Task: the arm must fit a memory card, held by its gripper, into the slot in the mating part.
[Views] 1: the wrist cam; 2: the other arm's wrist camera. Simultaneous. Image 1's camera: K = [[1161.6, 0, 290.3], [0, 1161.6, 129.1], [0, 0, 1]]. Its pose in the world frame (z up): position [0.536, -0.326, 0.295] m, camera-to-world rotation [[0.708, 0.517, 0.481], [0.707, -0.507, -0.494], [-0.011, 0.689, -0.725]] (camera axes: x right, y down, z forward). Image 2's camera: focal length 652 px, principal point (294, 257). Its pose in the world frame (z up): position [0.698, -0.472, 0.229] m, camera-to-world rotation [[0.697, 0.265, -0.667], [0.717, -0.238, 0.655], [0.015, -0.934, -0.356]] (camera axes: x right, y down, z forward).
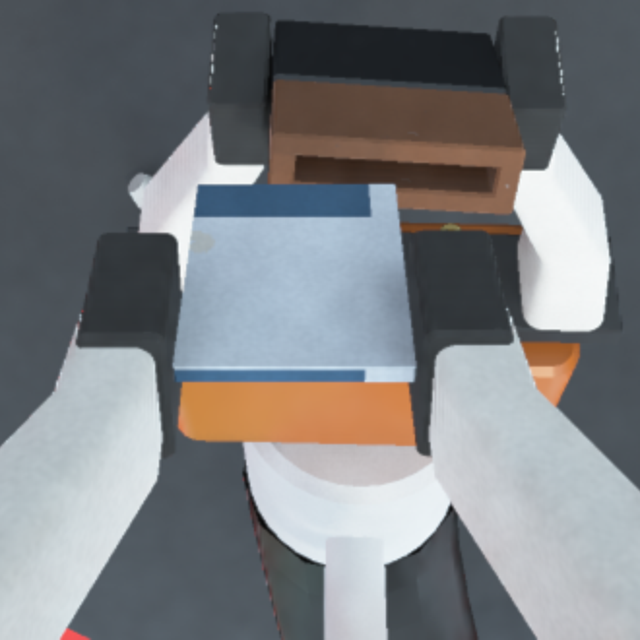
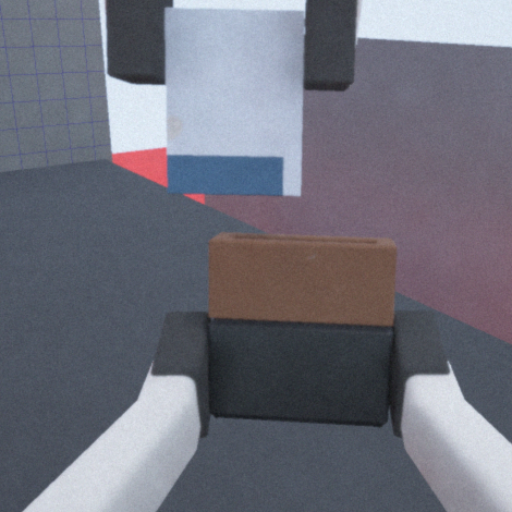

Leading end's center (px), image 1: (296, 190)
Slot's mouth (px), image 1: (395, 176)
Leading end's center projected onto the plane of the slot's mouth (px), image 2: (234, 234)
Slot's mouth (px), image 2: (303, 238)
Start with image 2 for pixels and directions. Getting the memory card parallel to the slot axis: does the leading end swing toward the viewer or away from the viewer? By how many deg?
1 degree away
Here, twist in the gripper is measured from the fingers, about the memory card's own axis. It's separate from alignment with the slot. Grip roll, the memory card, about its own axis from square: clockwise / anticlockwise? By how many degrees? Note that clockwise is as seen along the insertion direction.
0 degrees
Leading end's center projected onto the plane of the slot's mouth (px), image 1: (296, 157)
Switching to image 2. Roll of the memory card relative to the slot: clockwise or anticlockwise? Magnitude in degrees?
5 degrees anticlockwise
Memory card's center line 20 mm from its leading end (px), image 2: (234, 81)
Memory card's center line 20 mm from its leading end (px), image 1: (295, 296)
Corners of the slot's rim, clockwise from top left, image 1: (295, 157), (497, 169), (492, 195), (293, 183)
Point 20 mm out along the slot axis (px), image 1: (407, 276)
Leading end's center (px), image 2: (234, 194)
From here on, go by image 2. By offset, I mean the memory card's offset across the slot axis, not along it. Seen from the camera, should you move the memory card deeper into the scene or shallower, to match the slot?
Shallower
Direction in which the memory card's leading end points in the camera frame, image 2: [-0.02, 0.99, 0.16]
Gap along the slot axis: 7 mm
